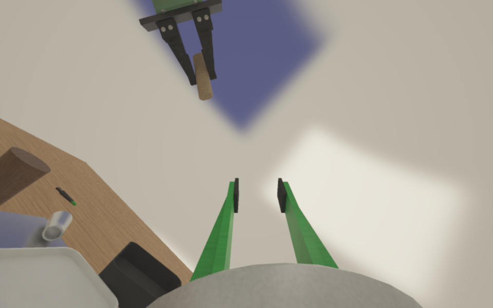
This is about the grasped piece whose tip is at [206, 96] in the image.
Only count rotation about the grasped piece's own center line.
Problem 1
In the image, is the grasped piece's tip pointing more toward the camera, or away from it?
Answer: toward

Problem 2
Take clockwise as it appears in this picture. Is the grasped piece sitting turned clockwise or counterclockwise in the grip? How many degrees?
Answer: 4° counterclockwise
